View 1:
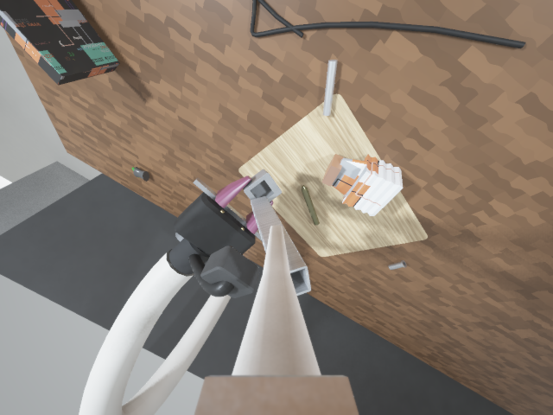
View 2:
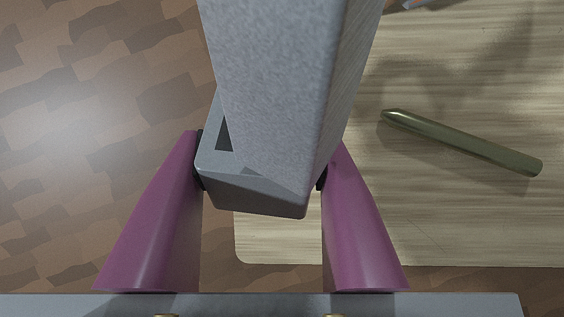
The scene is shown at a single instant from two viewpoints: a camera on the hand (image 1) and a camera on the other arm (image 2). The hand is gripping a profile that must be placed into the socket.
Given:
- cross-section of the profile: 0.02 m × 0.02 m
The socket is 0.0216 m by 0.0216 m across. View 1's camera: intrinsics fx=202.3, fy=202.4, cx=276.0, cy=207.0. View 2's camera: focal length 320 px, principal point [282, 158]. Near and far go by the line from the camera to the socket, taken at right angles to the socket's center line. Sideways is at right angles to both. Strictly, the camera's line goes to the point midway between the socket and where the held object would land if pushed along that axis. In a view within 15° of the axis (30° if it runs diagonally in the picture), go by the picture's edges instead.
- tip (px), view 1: [260, 205]
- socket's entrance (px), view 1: [262, 191]
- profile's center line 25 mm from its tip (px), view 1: [263, 213]
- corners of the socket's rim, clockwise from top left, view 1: [249, 190], [264, 179], [274, 193], [260, 203]
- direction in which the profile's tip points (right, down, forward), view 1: [-0.22, -0.35, 0.91]
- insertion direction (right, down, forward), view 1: [-0.23, -0.34, 0.91]
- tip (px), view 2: [289, 146]
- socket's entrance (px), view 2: [260, 121]
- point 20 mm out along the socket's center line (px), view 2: [256, 70]
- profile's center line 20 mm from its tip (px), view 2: [292, 92]
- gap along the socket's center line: 7 mm
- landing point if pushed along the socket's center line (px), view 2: [288, 161]
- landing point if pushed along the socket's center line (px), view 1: [259, 203]
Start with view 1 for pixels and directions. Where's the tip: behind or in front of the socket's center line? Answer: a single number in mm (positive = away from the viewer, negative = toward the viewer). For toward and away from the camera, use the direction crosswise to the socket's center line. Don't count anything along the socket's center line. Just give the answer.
11
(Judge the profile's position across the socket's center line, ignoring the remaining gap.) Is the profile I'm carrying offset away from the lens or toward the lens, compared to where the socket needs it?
It's offset away from the lens.
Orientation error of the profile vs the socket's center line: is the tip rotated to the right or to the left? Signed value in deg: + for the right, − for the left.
1
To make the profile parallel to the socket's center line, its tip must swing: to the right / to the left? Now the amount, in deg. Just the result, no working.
1° left
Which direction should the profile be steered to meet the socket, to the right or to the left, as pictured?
It should be steered to the right.
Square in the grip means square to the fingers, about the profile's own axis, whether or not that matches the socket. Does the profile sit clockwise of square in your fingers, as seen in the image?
No
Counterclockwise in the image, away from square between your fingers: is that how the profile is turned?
Yes
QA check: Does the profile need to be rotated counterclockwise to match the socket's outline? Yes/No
Yes
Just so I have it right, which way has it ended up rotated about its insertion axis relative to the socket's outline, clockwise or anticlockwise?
Clockwise
